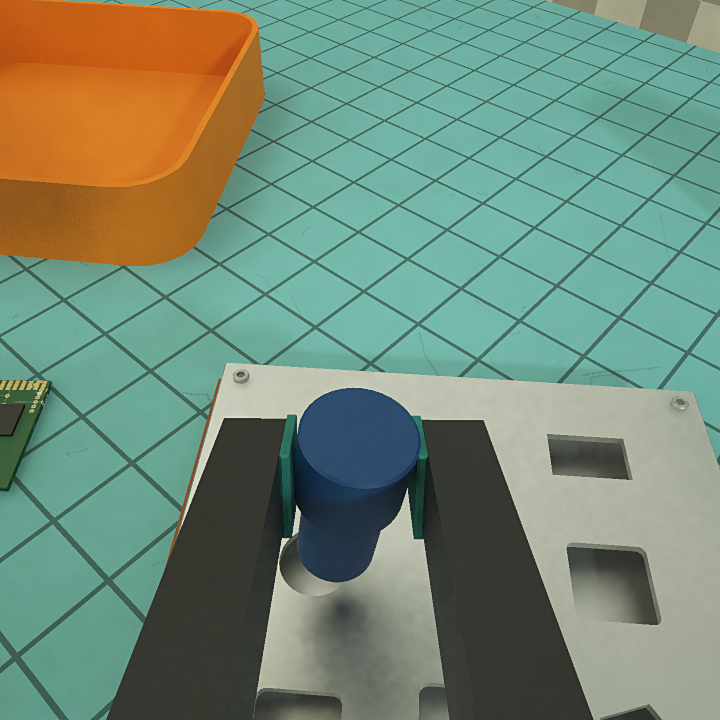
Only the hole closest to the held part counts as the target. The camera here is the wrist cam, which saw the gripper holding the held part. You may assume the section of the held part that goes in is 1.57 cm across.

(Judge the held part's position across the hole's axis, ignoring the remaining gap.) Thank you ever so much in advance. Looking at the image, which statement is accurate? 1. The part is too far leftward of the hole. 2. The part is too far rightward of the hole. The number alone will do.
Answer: 2
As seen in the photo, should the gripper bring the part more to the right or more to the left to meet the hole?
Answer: It should bring it more to the left.
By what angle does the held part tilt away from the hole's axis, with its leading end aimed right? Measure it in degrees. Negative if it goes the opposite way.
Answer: -7
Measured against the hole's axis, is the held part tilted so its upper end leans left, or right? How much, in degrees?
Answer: right, 7 degrees
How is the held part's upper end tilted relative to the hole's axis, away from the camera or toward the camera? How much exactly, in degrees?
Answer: toward, 1 degree
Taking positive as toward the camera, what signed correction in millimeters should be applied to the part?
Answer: -3.8 mm
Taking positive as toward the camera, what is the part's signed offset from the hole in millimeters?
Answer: +3.8 mm
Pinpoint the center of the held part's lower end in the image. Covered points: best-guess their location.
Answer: (335,547)
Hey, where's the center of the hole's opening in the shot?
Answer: (316,560)
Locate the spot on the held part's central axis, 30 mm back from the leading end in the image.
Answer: (353,464)
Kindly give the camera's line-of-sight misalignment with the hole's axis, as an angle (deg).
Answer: 27 degrees
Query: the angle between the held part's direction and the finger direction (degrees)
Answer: 65 degrees
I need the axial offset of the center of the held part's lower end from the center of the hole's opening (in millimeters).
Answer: 12.7 mm
